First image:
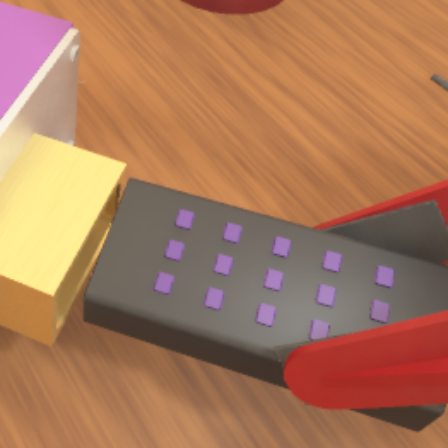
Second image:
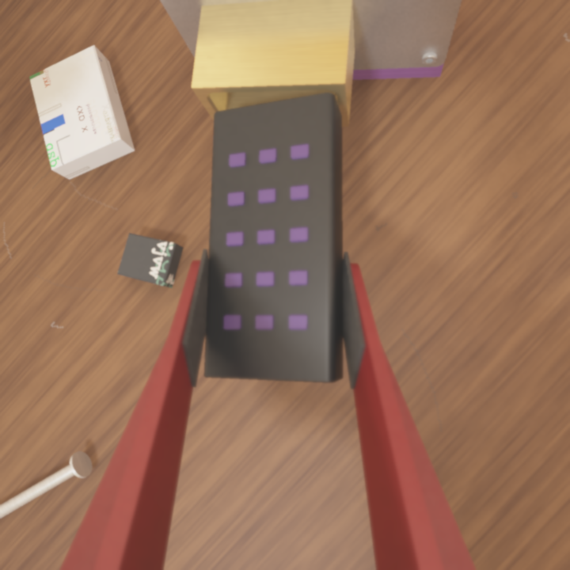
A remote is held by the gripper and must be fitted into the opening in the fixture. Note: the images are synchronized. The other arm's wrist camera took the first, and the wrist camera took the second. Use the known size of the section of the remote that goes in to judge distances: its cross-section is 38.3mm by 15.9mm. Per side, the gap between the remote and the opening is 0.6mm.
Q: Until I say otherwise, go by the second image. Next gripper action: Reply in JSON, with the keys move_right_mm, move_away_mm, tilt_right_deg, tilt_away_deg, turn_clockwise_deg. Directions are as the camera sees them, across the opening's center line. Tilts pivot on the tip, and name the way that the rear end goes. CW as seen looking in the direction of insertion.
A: {"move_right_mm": -1.5, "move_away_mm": 2.6, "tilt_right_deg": -4, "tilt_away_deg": 1, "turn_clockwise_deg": 7}

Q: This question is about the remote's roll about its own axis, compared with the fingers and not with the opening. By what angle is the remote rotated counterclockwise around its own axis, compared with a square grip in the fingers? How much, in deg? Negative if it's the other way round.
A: +19

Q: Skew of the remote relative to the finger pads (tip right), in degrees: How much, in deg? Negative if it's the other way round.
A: 0
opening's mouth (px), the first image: (89, 253)
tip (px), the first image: (106, 247)
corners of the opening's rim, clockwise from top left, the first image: (120, 181), (115, 220), (57, 329), (59, 292)
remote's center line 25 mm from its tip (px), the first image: (201, 276)
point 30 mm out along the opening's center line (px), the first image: (200, 295)
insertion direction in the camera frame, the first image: [-0.90, -0.33, 0.28]
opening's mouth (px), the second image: (274, 108)
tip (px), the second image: (278, 115)
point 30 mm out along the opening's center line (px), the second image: (265, 198)
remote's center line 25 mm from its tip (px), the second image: (276, 192)
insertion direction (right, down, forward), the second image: [0.09, -0.99, 0.11]
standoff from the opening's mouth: 3.7 mm
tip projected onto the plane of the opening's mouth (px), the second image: (279, 104)
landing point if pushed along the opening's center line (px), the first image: (93, 242)

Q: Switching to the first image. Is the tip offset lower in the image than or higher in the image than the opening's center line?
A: higher

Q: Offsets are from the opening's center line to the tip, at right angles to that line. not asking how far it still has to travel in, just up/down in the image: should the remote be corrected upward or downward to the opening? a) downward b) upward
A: a
